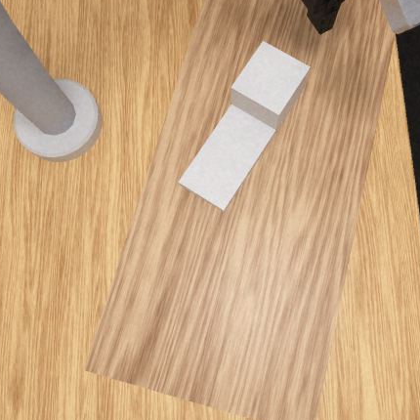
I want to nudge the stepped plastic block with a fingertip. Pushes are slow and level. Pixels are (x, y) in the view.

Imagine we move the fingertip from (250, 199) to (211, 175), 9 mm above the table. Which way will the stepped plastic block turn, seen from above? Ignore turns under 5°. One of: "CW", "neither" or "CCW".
CW
